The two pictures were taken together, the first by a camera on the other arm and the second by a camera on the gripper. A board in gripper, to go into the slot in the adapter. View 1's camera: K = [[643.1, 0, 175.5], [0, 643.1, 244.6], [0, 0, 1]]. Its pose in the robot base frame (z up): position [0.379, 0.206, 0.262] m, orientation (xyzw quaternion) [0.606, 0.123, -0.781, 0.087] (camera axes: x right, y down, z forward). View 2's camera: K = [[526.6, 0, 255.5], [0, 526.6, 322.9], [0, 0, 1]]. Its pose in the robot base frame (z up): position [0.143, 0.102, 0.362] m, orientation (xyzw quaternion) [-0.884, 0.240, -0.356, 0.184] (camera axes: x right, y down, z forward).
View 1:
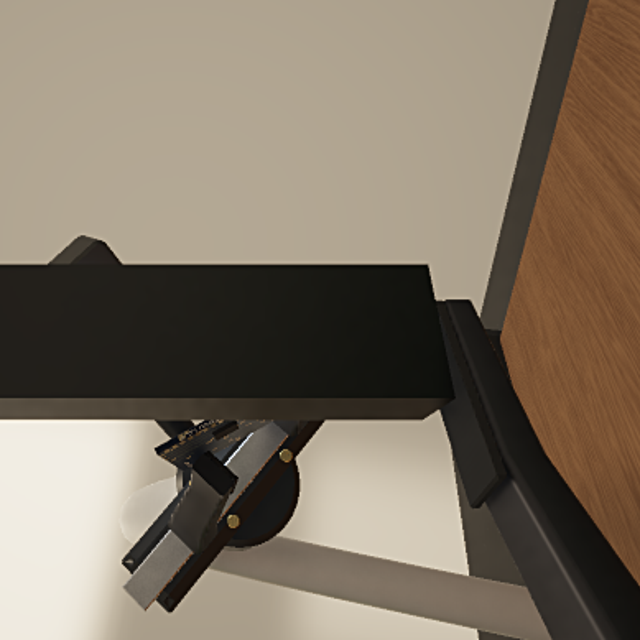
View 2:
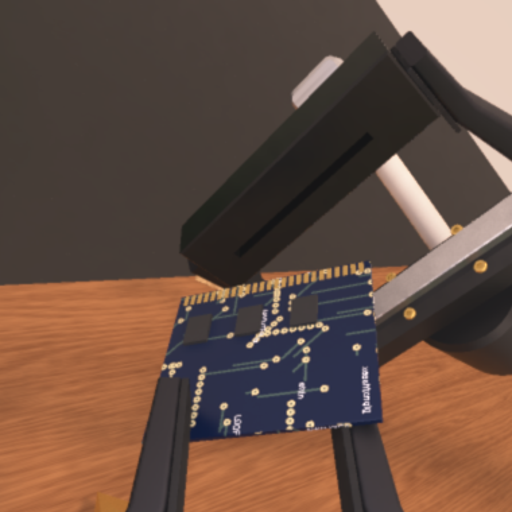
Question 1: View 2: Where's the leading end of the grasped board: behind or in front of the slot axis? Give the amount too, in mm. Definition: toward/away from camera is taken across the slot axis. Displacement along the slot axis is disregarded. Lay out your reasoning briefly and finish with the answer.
View 2: leading end at (271, 281), slot at (298, 200)
View 1: leading end at (256, 395), slot at (208, 367)
Let g be the gap along the axis, d the offset away from view 2's camera, and s the offset to the right in view 2
s ≈ -10.9 mm
In view 2 it looks 18.8 mm out along the axis: 0.53 g + 0.85 d + 0.06 s = 18.8
In view 1 it looks 11.7 mm across the axis (right is positive): 0.72 d - 0.69 s = 11.7
Solving: g = 27.4 mm, d = 5.8 mm
So: behind, 5.8 mm
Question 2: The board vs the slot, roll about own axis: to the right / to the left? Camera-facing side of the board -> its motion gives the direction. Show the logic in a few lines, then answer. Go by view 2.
Across its leading end, its midline runs from (184, 298) to (367, 262)
Matched to the slot, that would run from (210, 324) to (347, 228)
So it's rolled about 27° to the right
So: right
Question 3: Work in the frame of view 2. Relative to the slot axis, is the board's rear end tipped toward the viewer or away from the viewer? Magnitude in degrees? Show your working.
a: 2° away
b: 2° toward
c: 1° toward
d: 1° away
Leading end at (271, 281)
30 mm back along its center line: (261, 371)
If it were straight, that would be at (281, 367)
The difference has a component of 2.4 px away from the viewer
At about 2.92 px/mm, that's 2.4 / 2.92 = 0.8 mm
Its rear end leans asin(0.8 / 30) = 2° that way, so its leading end points toward the viewer
So: a
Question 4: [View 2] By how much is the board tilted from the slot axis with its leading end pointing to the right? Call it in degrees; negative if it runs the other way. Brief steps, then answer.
Leading end at (271, 281)
30 mm back along its center line: (261, 371)
If it were straight, that would be at (281, 367)
The difference has a component of 20.7 px to the left
At about 4.44 px/mm, that's 20.7 / 4.44 = 4.7 mm
Its rear end leans asin(4.7 / 30) = 9° that way, so its leading end points to the right
So: 9
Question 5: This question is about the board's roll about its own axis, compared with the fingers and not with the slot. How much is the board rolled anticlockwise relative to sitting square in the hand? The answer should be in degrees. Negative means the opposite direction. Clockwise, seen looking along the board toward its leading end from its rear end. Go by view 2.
21
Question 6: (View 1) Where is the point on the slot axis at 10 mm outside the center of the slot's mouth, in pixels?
(206, 381)
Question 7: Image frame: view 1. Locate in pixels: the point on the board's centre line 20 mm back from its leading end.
(258, 410)
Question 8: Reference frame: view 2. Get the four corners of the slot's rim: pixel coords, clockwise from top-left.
(233, 253), (367, 131), (373, 138), (240, 258)
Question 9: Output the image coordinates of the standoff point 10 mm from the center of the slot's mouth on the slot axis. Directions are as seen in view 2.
(302, 219)
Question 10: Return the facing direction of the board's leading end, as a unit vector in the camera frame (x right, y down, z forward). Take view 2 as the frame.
[0.10, -0.73, 0.68]
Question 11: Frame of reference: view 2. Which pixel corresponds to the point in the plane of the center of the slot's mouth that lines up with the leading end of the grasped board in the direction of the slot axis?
(264, 223)
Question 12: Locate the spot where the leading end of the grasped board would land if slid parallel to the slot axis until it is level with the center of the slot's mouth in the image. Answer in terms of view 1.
(272, 357)
